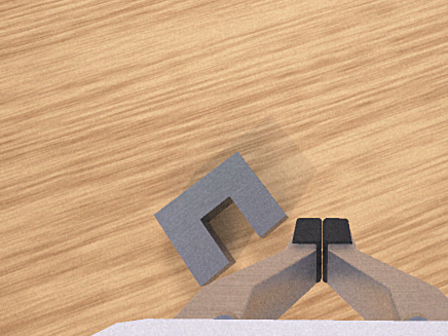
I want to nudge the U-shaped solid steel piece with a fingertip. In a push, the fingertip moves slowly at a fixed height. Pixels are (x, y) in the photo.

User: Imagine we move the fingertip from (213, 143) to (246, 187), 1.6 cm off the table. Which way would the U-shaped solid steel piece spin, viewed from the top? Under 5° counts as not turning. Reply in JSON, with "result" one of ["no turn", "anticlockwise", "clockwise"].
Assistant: {"result": "clockwise"}
